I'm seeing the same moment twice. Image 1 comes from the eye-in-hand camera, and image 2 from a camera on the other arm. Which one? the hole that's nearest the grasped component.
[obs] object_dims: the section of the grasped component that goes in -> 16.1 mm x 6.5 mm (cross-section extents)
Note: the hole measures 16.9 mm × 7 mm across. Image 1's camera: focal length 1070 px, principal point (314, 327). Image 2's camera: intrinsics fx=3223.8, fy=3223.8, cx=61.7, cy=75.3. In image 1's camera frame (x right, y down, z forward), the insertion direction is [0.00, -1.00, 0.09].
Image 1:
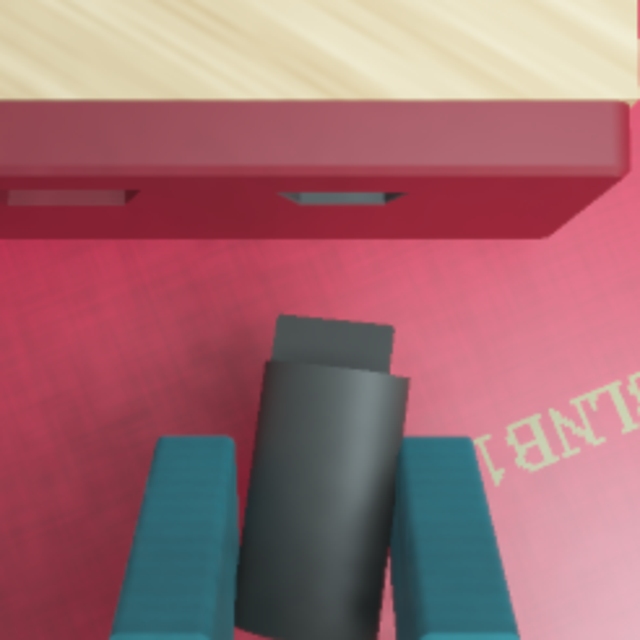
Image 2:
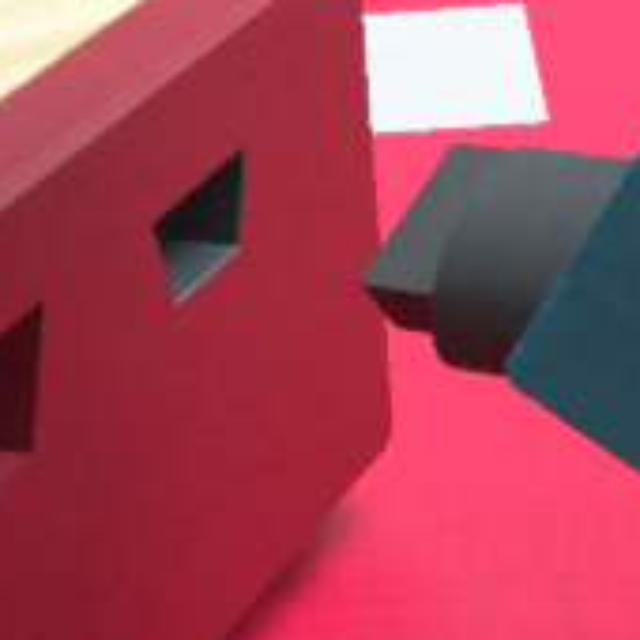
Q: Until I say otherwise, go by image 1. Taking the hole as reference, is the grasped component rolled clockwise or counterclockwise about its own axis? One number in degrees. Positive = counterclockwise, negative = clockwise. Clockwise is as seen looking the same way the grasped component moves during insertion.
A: 19.3
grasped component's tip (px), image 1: (342, 322)
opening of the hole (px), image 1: (342, 198)
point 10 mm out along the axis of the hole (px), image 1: (343, 273)
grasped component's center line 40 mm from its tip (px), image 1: (302, 631)
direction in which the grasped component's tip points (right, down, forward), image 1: [0.13, -0.99, 0.08]
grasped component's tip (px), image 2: (413, 245)
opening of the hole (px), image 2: (205, 229)
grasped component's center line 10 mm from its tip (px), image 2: (539, 262)
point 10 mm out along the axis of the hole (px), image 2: (330, 239)
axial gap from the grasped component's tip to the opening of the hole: 16 mm
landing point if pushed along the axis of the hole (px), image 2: (204, 228)
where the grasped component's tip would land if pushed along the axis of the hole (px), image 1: (342, 198)

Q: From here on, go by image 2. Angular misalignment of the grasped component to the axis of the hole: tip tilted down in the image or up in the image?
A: up
